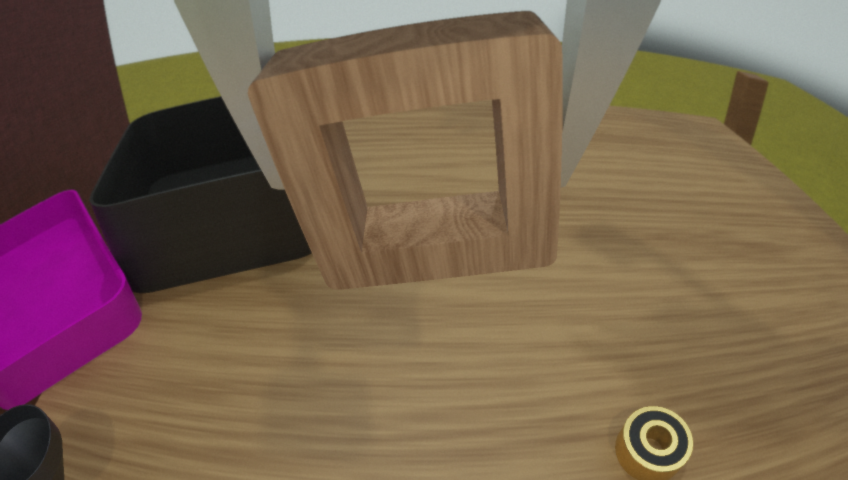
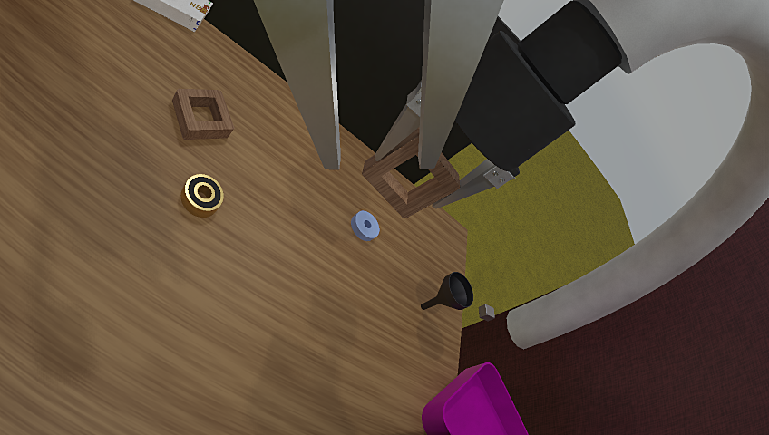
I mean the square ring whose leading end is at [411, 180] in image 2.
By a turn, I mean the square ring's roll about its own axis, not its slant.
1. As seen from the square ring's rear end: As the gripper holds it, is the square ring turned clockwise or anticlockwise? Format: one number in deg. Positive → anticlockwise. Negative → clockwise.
9
